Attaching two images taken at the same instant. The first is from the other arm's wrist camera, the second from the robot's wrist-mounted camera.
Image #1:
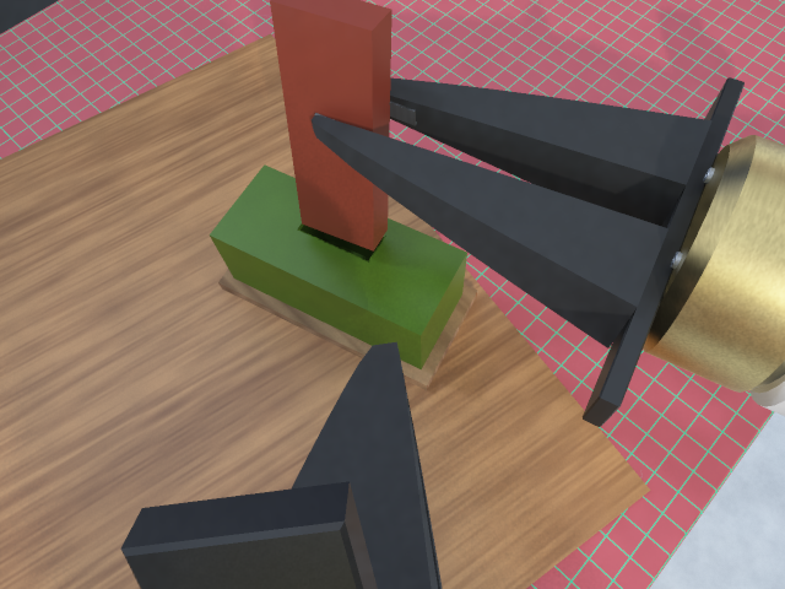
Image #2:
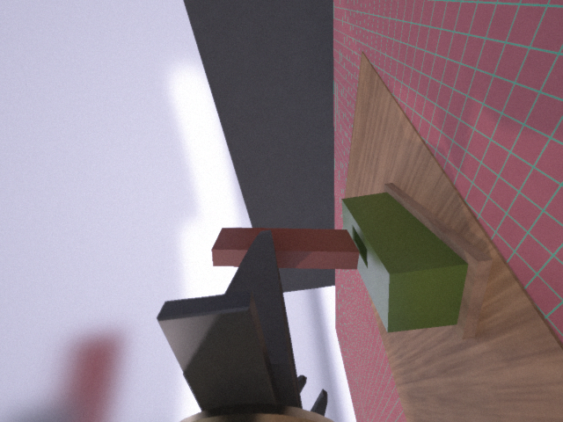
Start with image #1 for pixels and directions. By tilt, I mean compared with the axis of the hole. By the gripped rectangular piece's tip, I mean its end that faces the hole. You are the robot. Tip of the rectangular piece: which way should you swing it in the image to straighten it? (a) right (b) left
a

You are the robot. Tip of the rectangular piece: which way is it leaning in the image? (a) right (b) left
b

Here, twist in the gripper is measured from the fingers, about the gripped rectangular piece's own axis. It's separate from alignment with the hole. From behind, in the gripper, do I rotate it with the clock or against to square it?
with

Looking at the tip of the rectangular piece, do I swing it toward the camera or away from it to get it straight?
Away

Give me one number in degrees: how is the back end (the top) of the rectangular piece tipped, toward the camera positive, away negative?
-8°

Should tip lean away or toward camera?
away

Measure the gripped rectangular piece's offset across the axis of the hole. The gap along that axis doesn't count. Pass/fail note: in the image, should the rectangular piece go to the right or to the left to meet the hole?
To the left

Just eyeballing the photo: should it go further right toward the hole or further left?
It should go further left.

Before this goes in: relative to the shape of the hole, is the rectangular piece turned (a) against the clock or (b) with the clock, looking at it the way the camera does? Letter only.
a

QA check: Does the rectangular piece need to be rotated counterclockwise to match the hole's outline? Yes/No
No

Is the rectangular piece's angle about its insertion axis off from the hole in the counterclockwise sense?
Yes.

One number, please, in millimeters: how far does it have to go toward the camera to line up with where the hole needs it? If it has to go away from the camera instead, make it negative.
-1.8 mm

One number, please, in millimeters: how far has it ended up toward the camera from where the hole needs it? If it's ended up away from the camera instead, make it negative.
+1.8 mm

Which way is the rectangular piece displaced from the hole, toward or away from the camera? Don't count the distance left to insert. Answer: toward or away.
toward
